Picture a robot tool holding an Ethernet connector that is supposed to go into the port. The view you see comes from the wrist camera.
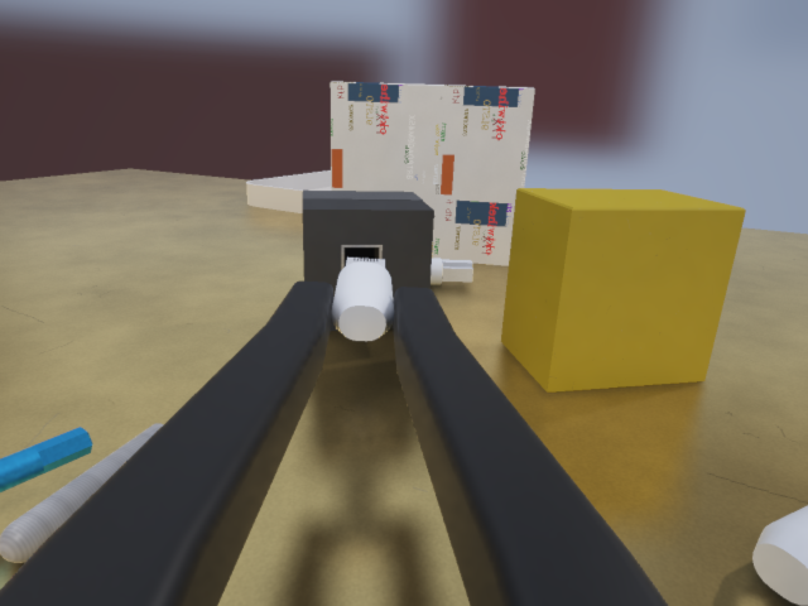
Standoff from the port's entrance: 12.8 mm
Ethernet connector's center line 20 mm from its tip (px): [364, 288]
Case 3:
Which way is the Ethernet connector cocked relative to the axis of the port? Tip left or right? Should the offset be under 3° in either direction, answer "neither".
Right
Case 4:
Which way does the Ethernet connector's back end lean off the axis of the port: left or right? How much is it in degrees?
6° left
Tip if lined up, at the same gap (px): [365, 268]
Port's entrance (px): [361, 257]
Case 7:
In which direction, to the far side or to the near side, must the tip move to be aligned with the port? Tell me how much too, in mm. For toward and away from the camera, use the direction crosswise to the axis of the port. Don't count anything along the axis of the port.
0.0 mm
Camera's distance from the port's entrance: 18.3 cm
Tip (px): [365, 268]
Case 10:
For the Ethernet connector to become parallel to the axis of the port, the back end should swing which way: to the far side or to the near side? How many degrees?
2° to the far side
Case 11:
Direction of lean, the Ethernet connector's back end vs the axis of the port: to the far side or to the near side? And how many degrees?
2° to the near side
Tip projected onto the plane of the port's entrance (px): [361, 257]
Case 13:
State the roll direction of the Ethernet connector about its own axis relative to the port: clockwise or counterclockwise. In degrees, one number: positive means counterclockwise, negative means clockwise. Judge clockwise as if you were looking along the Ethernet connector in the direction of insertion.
-2
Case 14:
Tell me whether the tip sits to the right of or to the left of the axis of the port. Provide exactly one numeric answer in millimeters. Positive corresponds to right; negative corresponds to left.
0.0
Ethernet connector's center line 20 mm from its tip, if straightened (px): [372, 288]
